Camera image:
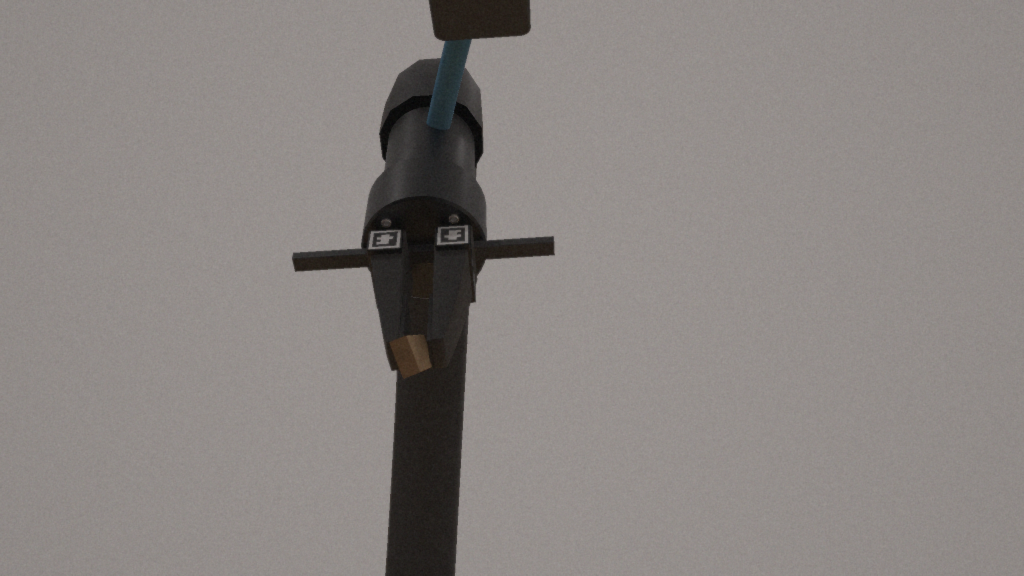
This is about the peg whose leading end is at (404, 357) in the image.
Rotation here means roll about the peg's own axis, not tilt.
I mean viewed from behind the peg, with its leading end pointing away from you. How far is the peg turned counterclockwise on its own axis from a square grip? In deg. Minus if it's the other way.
-18
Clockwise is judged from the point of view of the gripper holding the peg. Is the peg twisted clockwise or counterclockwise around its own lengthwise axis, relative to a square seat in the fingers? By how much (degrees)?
18° clockwise
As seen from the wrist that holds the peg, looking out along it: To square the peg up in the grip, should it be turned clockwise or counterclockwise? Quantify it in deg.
18° counterclockwise
